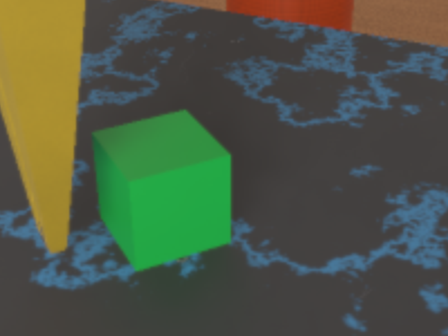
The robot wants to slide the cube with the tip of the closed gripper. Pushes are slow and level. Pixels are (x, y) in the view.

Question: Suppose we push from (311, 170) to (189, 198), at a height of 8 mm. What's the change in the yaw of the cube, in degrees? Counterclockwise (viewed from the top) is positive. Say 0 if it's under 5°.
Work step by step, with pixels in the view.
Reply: In the view, it goes mostly left.
The center of mass is at (161, 187). Projected to the push's height, it's at (162, 204).
The push's line passes through the center of mass.
Pushing left, through the center of mass, slides it with almost no turn.
Answer: 0
